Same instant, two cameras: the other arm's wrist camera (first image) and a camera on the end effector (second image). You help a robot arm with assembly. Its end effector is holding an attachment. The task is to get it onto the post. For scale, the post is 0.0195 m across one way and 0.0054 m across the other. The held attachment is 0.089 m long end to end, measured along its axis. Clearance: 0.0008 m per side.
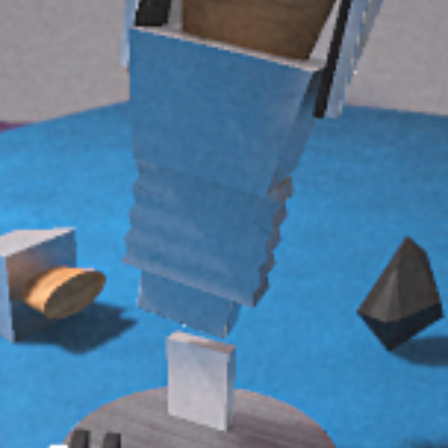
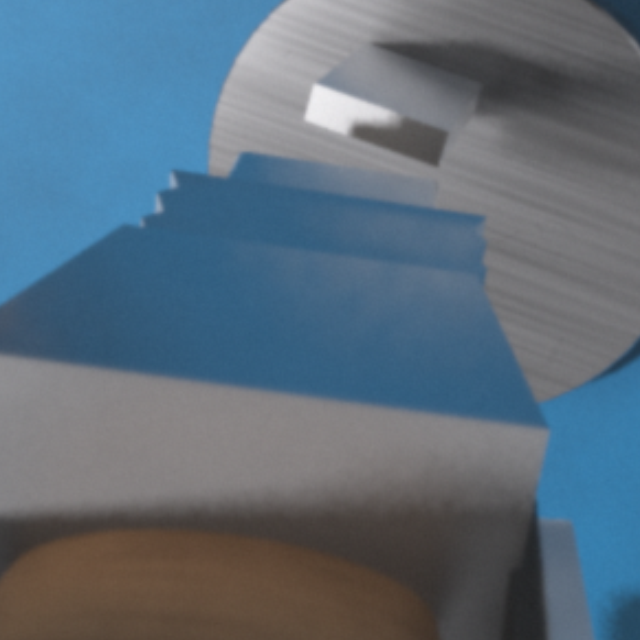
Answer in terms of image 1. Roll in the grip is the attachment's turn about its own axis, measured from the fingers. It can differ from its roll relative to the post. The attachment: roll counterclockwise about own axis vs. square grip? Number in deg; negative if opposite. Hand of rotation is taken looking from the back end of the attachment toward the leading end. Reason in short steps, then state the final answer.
Across its leading end, its midline runs from [144, 299] to [231, 330]
Square in the fingers, that would run from [143, 300] to [232, 328]
So it's rolled about 4° clockwise
Final answer: -4
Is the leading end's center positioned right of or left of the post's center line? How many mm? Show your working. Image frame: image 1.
Leading end at [187, 314], post at [201, 342]
Gap along the axis ≈ 11.7 mm
Pushed straight on, it lands at [186, 353]
Its miss has a component of 14.3 px left
Scale that way ≈ 3.58 px/mm
Offset = 14.3 / 3.58 = 4.0 mm
Final answer: left, 4.0 mm
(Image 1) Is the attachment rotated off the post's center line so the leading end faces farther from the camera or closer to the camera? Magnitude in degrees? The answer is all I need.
farther, 5°
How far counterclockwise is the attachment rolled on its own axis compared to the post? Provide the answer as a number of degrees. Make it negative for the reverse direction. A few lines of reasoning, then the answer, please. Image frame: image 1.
Across its leading end, its midline runs from [144, 299] to [231, 330]
Matched to the post, that would run from [147, 296] to [229, 333]
So it's rolled about 8° counterclockwise
Final answer: +8
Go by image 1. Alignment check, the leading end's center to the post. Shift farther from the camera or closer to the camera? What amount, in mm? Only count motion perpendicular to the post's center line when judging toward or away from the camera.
farther, 6.8 mm
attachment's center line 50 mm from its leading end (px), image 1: [224, 135]
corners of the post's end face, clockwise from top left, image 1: [167, 338], [176, 331], [236, 346], [227, 354]
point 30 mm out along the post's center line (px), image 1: [203, 241]
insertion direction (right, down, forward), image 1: [-0.03, 0.94, 0.34]
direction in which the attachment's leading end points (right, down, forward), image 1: [-0.20, 0.89, 0.41]
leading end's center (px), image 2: [334, 205]
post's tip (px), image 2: [376, 125]
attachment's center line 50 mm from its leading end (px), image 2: [273, 428]
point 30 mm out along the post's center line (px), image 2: [307, 201]
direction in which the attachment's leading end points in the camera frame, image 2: [-0.01, -0.36, 0.93]
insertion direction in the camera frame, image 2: [0.17, -0.30, 0.94]
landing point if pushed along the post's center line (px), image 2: [359, 176]
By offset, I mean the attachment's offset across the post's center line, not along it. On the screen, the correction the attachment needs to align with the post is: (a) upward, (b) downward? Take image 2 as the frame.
(a) upward
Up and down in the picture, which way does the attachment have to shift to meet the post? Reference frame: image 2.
Up
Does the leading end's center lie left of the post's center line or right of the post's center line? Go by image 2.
left
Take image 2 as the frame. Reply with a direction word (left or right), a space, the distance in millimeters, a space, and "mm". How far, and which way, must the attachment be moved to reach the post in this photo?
right 2.6 mm
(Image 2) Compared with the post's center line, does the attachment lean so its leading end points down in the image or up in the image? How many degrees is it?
up, 3°
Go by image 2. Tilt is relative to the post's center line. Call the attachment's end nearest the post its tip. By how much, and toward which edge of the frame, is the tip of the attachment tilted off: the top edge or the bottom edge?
3° toward the top edge
